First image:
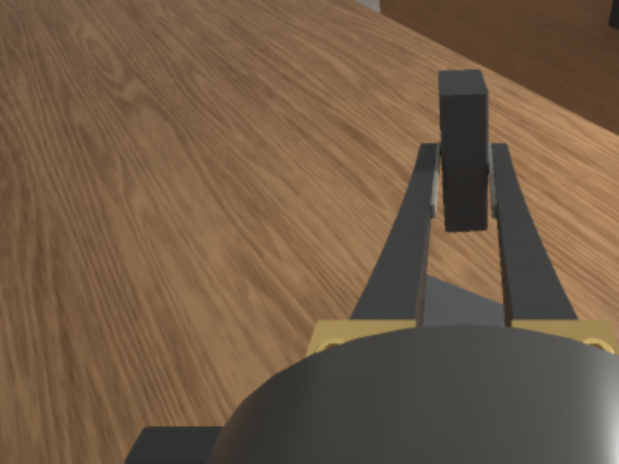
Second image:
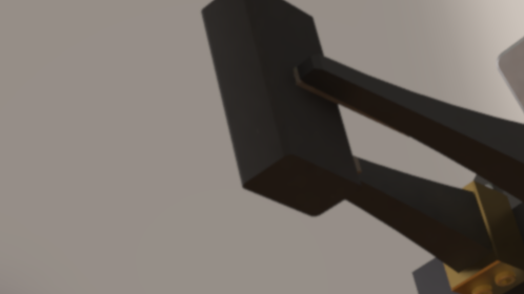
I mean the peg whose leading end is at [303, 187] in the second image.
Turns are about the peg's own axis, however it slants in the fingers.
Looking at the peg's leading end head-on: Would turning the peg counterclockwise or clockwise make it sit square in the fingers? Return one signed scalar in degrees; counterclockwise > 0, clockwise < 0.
4.1
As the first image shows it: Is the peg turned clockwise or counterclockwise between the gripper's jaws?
Counterclockwise
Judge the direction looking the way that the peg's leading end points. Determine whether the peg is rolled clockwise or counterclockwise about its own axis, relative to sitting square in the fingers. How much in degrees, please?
4.1° counterclockwise
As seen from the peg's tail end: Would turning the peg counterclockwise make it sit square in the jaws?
No
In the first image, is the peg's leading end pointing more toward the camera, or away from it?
Away
